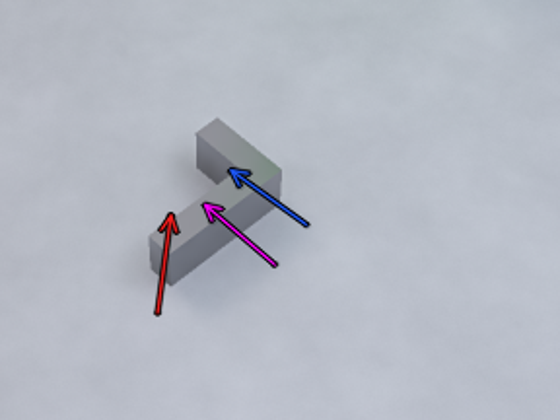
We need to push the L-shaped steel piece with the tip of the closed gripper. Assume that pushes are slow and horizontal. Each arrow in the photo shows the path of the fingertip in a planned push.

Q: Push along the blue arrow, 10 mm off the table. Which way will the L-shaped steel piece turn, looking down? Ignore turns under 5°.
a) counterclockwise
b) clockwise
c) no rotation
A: a
